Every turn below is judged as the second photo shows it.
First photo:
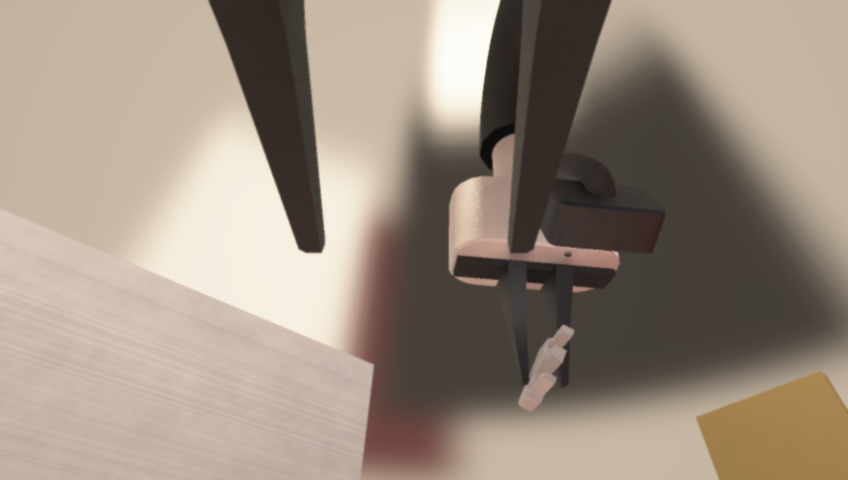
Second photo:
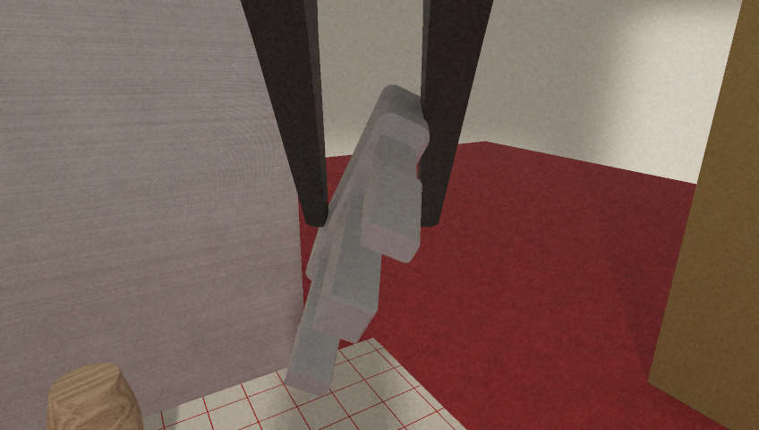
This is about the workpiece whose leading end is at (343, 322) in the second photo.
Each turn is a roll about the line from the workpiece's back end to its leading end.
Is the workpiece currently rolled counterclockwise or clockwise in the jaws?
clockwise

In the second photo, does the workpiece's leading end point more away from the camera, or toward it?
toward
